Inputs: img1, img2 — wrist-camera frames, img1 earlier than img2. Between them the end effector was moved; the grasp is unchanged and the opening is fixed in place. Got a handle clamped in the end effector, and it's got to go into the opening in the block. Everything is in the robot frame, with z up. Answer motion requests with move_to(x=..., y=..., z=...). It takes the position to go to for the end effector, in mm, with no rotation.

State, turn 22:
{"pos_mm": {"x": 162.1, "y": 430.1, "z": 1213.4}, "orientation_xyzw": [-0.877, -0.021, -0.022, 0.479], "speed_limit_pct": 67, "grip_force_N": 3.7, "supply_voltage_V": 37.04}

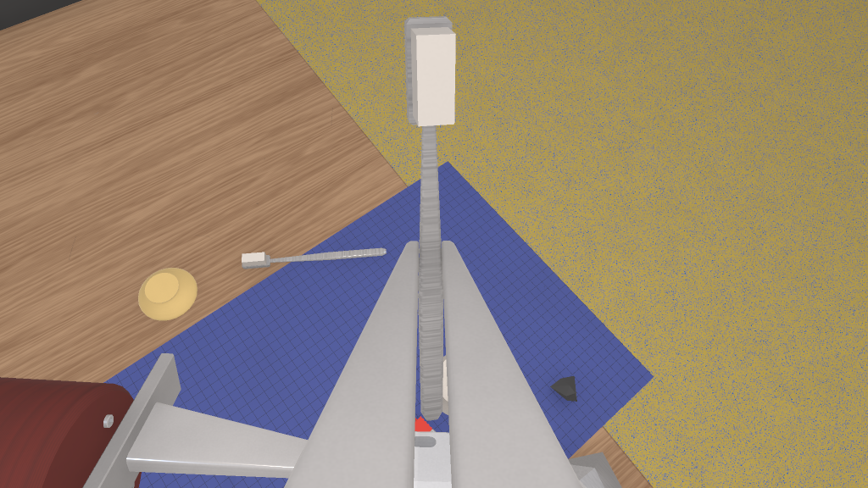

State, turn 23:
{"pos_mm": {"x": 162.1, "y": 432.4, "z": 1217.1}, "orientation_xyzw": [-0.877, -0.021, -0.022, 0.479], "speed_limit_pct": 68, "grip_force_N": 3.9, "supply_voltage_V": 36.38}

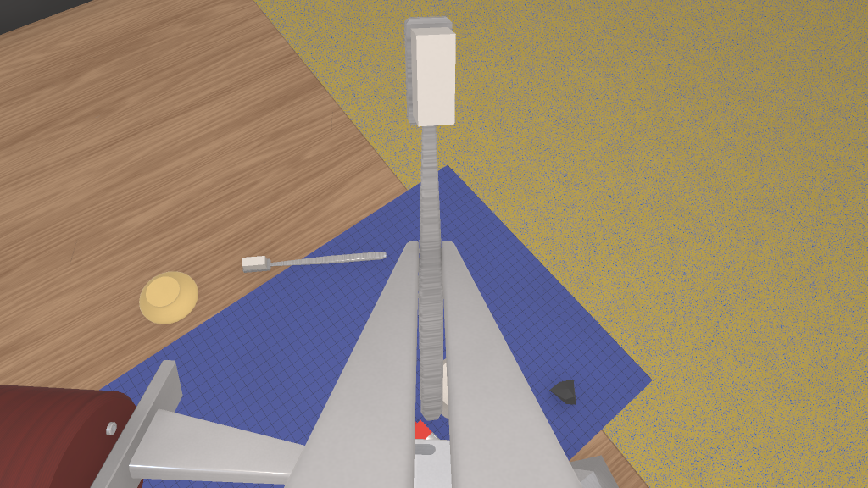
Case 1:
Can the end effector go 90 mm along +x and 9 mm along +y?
move_to(x=252.1, y=441.4, z=1217.1)

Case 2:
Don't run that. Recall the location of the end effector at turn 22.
{"x": 162.1, "y": 430.1, "z": 1213.4}
